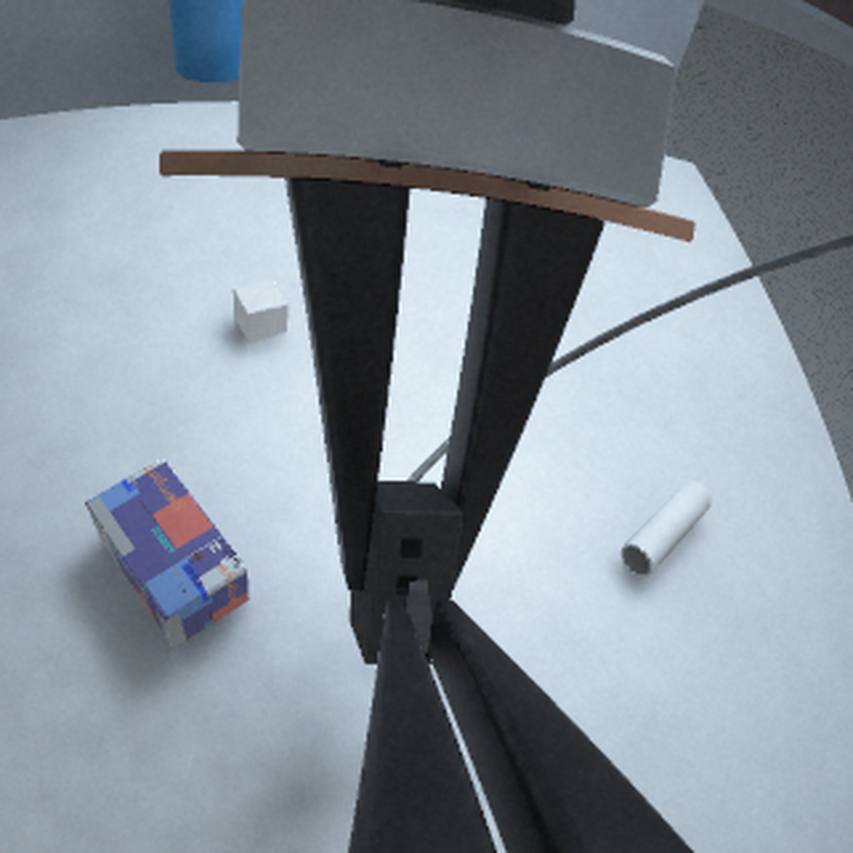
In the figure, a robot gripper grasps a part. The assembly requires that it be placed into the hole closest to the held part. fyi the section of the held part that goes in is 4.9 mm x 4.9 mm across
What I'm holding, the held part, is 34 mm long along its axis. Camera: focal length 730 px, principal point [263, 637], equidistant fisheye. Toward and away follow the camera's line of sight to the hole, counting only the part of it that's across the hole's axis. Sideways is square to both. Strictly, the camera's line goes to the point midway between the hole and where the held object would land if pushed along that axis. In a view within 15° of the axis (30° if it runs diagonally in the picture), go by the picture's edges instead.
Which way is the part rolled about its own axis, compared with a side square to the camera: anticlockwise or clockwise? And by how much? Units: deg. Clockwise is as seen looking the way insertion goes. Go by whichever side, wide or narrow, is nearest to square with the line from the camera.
Unclear from this view: somewhere between 27° clockwise and 11° anticlockwise. I'd look again from closer, or from another side.
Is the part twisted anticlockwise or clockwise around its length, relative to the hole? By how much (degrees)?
Can't tell exactly from this view: probably between 4° anticlockwise and 42° anticlockwise. A closer look or another angle would help.
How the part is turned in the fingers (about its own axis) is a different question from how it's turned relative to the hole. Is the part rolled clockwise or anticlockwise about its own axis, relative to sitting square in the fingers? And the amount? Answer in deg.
Can't tell exactly from this view: somewhere between 2° clockwise and 36° anticlockwise. A closer look or another angle would help.
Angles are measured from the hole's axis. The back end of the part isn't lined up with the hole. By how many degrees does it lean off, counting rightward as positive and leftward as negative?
-14°
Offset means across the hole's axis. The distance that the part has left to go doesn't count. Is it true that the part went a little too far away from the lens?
Yes
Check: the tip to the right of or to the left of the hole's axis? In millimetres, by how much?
Right, 2.2 mm
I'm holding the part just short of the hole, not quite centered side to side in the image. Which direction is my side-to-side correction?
Leftward.
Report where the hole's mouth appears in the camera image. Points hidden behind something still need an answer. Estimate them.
[406, 585]
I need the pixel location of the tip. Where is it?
[418, 589]
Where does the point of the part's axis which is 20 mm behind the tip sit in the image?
[419, 629]
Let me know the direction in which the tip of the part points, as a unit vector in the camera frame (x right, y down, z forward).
[0.18, -0.54, 0.83]
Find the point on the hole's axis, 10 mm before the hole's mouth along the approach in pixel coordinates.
[416, 601]
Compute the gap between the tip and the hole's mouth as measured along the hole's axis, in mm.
1.2 mm
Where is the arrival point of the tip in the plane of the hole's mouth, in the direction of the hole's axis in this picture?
[417, 587]
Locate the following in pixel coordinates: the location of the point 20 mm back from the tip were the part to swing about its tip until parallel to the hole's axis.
[439, 624]
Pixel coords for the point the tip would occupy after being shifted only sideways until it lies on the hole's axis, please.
[407, 587]
